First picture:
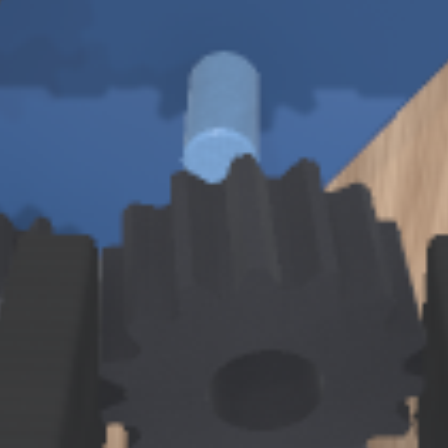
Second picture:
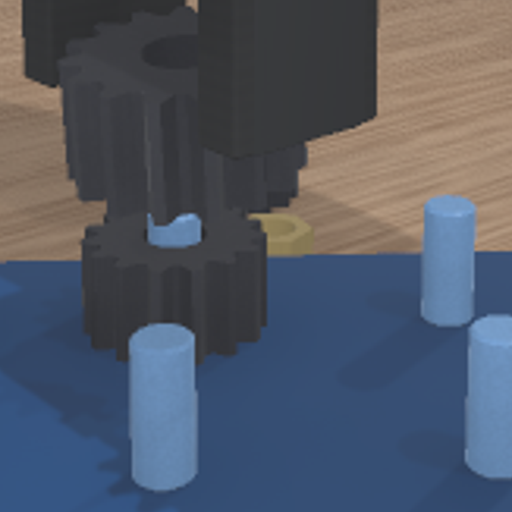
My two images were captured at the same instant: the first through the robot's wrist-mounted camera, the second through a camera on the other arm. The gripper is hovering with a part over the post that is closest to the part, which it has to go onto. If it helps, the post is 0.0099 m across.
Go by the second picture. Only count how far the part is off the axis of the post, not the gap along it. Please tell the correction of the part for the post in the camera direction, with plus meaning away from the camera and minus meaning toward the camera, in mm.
+2.3 mm

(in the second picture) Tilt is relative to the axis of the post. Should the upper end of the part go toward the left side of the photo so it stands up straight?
No

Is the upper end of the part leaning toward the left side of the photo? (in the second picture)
Yes

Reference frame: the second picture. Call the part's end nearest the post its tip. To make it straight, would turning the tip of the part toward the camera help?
Yes

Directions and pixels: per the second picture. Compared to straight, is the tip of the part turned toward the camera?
No

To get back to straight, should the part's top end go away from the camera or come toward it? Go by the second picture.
Away

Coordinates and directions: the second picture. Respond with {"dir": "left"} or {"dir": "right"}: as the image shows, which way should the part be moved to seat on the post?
{"dir": "left"}

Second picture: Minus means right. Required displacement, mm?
4.2 mm
